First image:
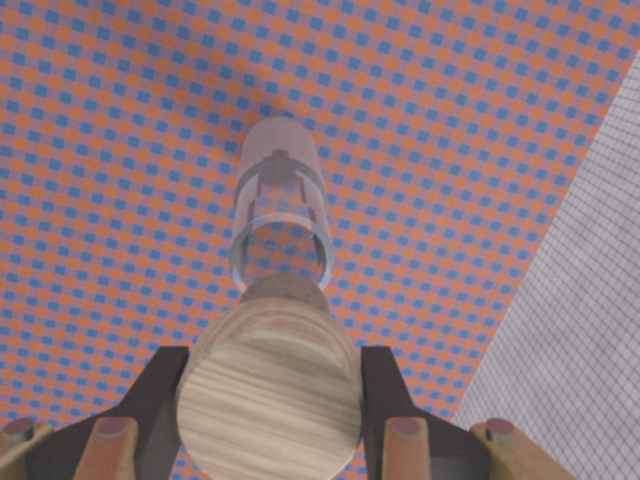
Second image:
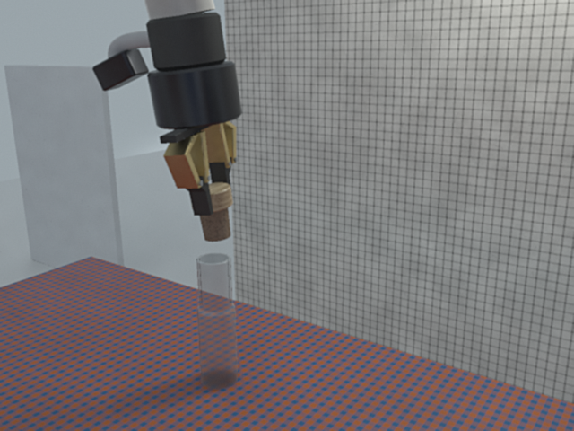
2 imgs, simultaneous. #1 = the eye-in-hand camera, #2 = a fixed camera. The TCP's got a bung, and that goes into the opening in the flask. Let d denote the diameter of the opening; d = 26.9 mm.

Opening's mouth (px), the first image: (282, 262)
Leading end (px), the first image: (283, 314)
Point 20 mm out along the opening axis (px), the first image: (283, 295)
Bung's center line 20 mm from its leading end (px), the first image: (278, 352)
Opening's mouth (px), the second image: (213, 258)
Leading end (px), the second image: (217, 236)
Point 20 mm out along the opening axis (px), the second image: (212, 238)
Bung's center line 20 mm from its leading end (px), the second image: (214, 216)
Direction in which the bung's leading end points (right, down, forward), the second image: [0.12, 0.94, 0.32]
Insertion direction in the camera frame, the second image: [0.01, 0.96, 0.28]
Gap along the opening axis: 21.7 mm
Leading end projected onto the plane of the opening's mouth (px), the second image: (218, 258)
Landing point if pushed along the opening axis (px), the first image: (282, 278)

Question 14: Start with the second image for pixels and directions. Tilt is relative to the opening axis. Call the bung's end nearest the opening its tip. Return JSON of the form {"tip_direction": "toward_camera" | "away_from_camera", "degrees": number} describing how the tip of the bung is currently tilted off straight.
{"tip_direction": "away_from_camera", "degrees": 2}

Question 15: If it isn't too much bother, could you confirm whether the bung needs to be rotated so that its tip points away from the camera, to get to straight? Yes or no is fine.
No

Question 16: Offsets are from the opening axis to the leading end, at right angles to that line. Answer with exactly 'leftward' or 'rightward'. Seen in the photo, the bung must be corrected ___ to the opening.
leftward

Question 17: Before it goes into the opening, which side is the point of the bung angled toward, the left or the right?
It's angled toward the right.

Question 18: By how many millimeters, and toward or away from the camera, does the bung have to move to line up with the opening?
2.1 mm away from the camera.

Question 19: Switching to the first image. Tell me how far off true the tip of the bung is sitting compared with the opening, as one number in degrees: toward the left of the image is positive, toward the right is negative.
-4°

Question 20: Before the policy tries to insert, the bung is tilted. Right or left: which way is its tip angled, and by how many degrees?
Right, 4 degrees
